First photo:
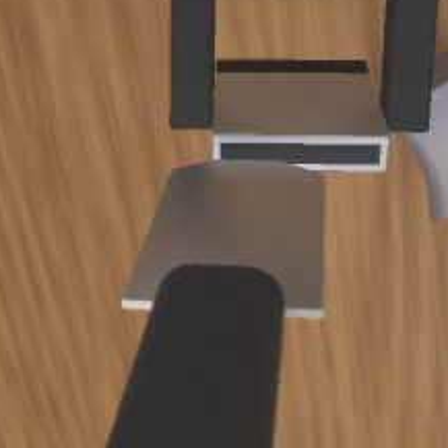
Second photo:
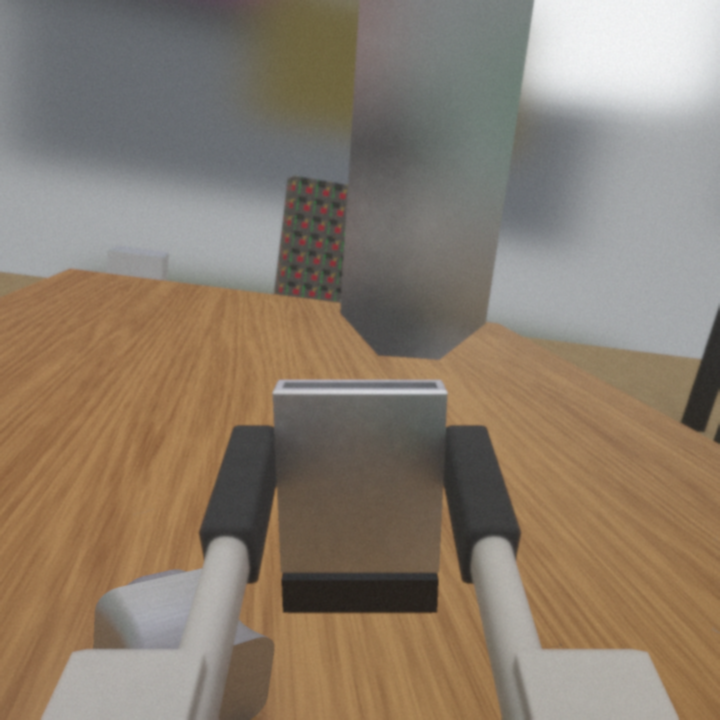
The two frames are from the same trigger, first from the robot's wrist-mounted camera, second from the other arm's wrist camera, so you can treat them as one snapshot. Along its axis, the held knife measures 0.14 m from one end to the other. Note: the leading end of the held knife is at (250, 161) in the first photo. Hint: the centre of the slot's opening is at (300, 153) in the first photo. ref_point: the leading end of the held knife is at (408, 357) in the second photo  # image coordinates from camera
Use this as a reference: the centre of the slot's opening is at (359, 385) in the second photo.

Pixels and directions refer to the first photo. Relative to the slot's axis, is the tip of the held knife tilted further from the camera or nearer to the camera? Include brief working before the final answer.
Tip at (250, 161)
50 mm back along its center line: (230, 263)
If it were straight, that would be at (254, 280)
The difference has a component of 18.5 px nearer to the camera
At about 6.06 px/mm, that's 18.5 / 6.06 = 3.1 mm
Its rear end leans asin(3.1 / 50) = 4° that way, so its tip points further from the camera
Answer: further

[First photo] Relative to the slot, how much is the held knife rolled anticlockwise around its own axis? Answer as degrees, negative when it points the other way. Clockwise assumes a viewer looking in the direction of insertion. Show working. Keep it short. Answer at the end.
Across its tip, its midline runs from (218, 160) to (283, 162)
Matched to the slot, that would run from (218, 160) to (283, 162)
So it's rolled about 0°
Answer: 0

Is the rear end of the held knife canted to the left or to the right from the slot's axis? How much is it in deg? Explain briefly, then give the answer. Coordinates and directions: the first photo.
Tip at (250, 161)
50 mm back along its center line: (230, 263)
If it were straight, that would be at (254, 280)
The difference has a component of 22.0 px to the left
At about 6.7 px/mm, that's 22.0 / 6.7 = 3.3 mm
Its rear end leans asin(3.3 / 50) = 4° that way, so its tip points to the right
Answer: left, 4°

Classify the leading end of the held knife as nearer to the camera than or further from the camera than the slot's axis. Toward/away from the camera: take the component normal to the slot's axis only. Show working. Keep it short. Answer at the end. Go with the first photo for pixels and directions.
The first photo: tip at (250, 161), slot at (300, 153)
The second photo: tip at (408, 357), slot at (359, 385)
Let g be the gap along the axis, d the offset away from the first photo's camera, and s the offset to the right in the first photo
s ≈ -9.3 mm
In the first photo it looks 0.0 mm out along the axis: 0.35 g + 0.94 d + 0.06 s = 0.0
In the second photo it looks 5.4 mm out along the axis: 0.95 g + 0.32 d - 0.04 s = 5.4
Solving: g = 5.8 mm, d = -1.6 mm
Answer: nearer

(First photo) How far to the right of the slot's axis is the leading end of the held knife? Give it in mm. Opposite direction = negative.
-9.3

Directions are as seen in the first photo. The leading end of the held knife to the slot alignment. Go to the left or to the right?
right
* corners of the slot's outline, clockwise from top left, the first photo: (220, 142), (381, 144), (379, 165), (219, 163)
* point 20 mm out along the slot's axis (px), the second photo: (359, 284)
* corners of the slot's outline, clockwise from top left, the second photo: (284, 381), (435, 381), (438, 388), (281, 388)
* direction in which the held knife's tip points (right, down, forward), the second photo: [-0.07, 0.94, 0.33]
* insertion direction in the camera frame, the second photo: [0.00, 0.96, 0.28]
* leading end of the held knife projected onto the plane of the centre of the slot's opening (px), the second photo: (407, 386)
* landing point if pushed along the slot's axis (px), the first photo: (250, 150)
